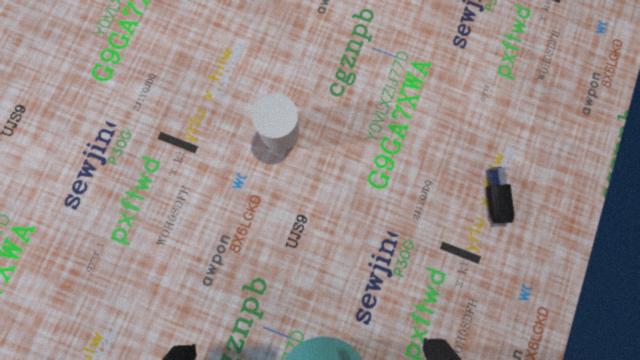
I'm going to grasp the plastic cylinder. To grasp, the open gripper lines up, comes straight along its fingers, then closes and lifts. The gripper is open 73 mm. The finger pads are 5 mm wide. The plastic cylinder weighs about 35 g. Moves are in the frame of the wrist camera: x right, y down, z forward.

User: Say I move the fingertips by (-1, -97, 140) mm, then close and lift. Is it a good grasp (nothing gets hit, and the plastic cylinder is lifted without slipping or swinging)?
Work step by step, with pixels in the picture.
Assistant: Open fingertips: (267, 124) and (361, 124)
Their height above the table: 29 mm
Way in: a finger hits the plastic cylinder at (264, 130).
Answer: No

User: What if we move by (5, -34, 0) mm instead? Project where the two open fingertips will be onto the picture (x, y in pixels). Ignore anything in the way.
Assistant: (213, 242) and (439, 239)

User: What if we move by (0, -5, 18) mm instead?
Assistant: (216, 309) and (406, 305)

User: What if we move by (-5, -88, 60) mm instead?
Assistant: (233, 114) and (374, 114)

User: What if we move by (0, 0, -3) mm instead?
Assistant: (192, 354) and (425, 348)

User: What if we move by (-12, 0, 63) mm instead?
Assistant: (222, 282) and (359, 279)

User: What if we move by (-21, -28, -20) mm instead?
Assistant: (81, 281) and (366, 276)
